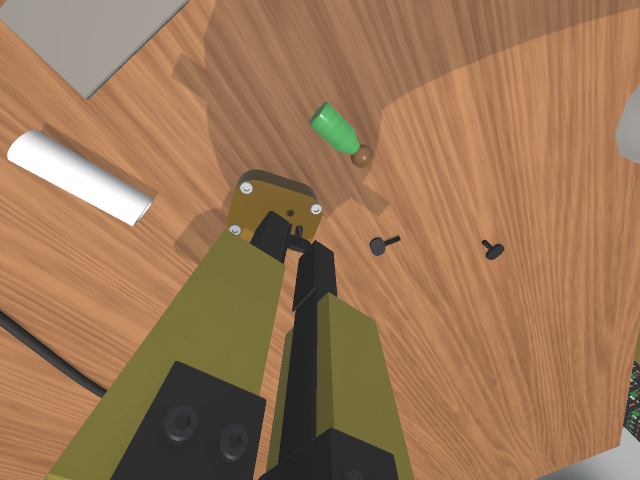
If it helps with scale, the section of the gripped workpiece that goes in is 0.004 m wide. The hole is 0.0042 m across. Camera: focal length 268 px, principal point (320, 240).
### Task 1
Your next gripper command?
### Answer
Swing the gripped workpiece's back end 8.6° right and 3.3° to the far side, pivoting on its tip. Shift the gripped workpiece 3.3 mm left and 4.3 mm to the near side. Then slide it straight in.
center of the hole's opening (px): (290, 213)
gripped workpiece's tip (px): (299, 228)
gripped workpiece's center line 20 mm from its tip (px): (296, 247)
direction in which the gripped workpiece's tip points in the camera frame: [0.00, -0.47, 0.88]
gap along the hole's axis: 11.2 mm
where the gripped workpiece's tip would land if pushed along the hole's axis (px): (297, 219)
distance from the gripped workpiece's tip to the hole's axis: 5.4 mm
